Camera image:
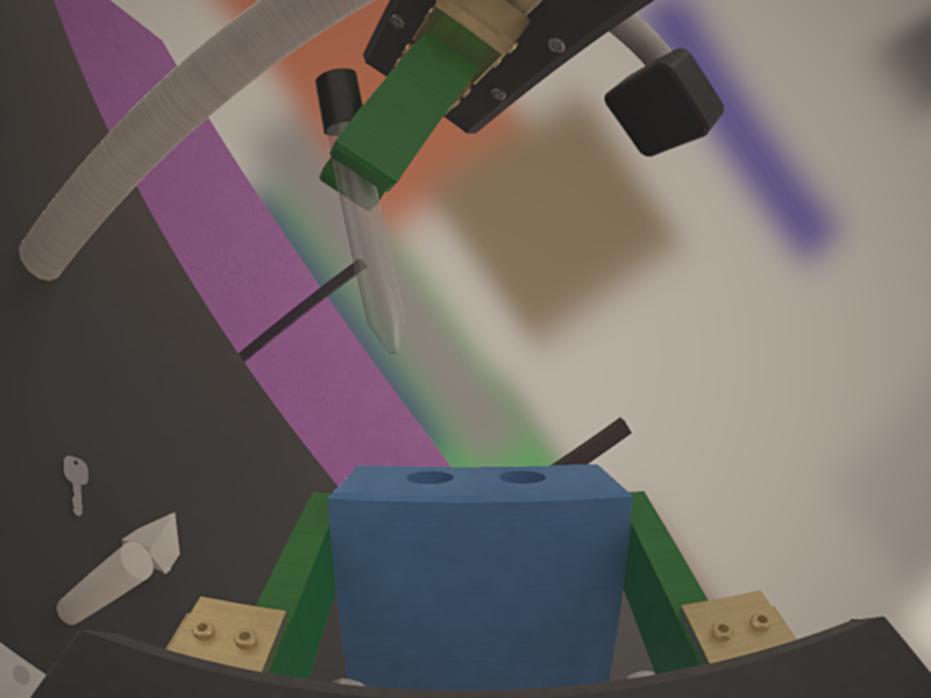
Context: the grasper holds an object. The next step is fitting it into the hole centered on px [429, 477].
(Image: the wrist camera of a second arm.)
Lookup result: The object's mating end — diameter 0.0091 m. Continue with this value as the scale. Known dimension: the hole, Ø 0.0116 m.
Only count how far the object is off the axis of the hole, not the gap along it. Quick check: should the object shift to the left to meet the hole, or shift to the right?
It should shift to the right.
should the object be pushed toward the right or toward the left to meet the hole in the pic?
toward the right
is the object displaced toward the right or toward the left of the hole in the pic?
toward the left
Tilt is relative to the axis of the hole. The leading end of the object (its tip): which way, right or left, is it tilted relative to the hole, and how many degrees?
Right, 13°
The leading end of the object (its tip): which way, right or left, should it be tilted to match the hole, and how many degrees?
Left, 13°
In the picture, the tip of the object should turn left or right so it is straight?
left
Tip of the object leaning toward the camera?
No
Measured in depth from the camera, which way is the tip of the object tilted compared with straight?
Away from the camera
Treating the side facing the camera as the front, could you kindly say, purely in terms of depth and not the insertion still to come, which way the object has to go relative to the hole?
Toward the front
